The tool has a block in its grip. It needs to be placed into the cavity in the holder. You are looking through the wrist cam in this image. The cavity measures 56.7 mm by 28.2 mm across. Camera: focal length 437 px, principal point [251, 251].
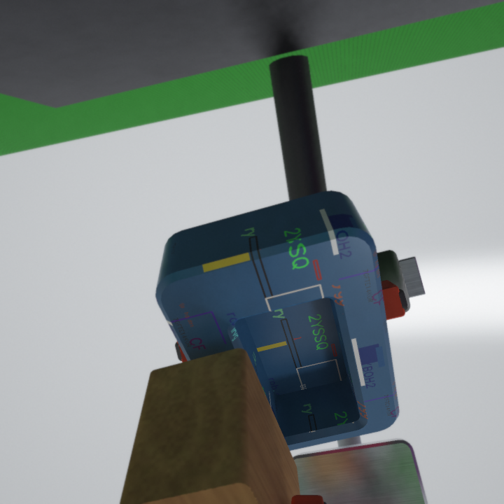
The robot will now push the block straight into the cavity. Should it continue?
Not yet. Swing the block's tail end 3° away from the camera, pivoting on its leading end. Shift the block 23.6 mm right and 6.4 mm toward the camera. Then guide it straight in.
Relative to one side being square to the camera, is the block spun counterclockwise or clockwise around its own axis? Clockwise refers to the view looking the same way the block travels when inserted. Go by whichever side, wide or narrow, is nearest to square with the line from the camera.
Counterclockwise
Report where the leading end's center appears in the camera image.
[229, 425]
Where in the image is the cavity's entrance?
[304, 380]
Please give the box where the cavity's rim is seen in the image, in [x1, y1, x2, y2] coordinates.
[232, 300, 362, 443]
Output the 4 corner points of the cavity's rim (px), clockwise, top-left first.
[232, 325], [334, 300], [362, 425], [280, 443]
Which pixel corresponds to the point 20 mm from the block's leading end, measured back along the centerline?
[228, 491]
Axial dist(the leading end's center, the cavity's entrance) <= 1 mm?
No
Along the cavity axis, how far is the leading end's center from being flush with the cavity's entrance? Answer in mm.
8.0 mm
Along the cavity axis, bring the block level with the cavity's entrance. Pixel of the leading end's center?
[229, 402]
